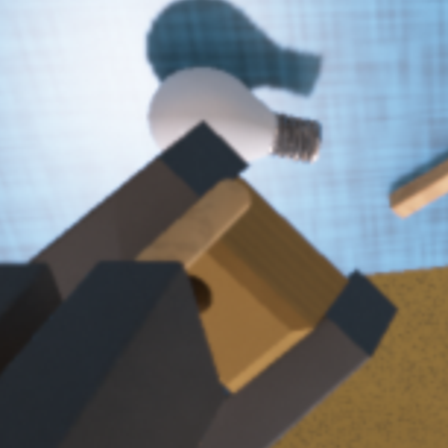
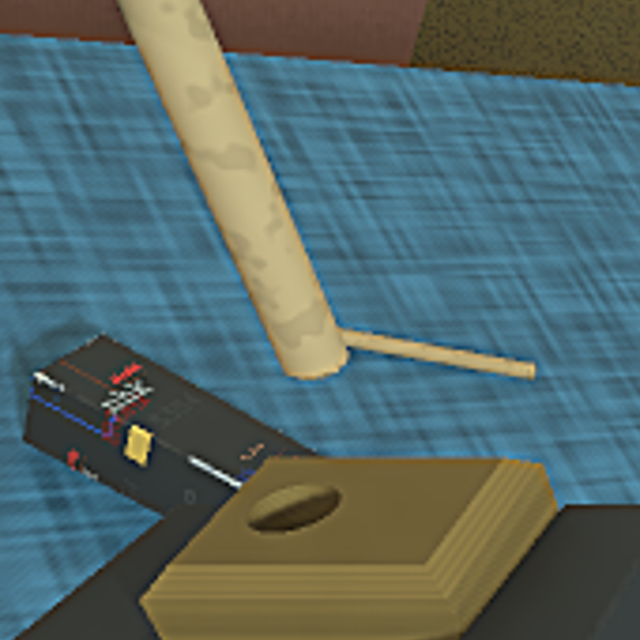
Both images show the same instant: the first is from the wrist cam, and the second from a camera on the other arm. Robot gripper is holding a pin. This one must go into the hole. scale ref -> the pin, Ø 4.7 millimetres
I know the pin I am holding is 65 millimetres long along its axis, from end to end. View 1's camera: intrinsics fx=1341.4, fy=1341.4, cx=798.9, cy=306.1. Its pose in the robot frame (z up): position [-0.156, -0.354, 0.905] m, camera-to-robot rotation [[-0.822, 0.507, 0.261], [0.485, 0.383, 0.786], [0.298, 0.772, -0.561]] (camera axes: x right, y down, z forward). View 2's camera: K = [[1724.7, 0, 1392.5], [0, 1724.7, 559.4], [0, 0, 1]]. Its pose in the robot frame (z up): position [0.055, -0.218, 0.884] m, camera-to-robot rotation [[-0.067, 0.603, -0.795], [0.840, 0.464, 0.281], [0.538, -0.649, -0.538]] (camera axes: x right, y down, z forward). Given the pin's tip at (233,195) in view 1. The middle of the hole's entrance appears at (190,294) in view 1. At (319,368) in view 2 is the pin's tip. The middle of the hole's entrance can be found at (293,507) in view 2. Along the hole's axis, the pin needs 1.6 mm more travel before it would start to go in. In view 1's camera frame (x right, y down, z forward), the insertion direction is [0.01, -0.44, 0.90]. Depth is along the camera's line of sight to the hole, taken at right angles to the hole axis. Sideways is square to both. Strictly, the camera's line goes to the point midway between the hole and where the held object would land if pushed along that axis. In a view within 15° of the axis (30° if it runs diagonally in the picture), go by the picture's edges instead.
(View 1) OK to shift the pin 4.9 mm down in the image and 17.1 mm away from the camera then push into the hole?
Yes. It's already straight, so go ahead.
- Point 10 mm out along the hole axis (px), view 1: (157,327)
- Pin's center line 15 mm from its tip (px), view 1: (185,241)
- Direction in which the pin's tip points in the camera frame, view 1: [0.01, -0.44, 0.90]
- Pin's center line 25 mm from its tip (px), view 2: (185,63)
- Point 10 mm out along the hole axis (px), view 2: (237,389)
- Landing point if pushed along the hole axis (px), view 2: (326,386)
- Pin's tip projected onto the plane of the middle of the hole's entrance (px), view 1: (238,190)
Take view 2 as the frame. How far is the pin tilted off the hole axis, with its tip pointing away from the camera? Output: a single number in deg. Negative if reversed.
0
